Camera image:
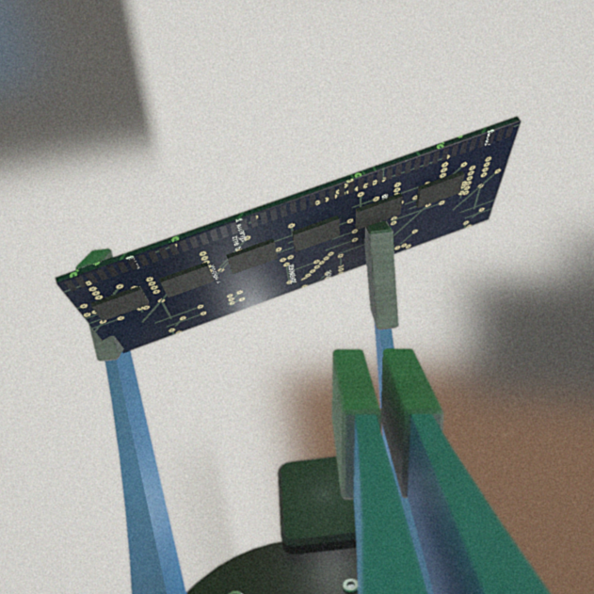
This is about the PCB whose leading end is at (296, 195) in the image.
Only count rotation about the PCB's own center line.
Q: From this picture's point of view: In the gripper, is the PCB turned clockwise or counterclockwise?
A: counterclockwise
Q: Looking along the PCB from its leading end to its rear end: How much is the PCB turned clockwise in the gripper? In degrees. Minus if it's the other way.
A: -15
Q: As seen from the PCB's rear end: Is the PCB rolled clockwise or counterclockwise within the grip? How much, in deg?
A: clockwise, 15°
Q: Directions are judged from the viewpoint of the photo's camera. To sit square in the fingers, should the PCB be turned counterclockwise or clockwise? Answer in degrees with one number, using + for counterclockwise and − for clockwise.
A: -15
